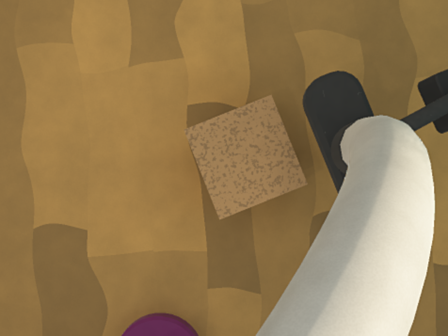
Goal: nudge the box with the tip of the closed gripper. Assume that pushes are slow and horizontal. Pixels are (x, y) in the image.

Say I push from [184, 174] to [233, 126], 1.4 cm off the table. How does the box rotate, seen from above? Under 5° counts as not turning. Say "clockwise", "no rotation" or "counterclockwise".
clockwise
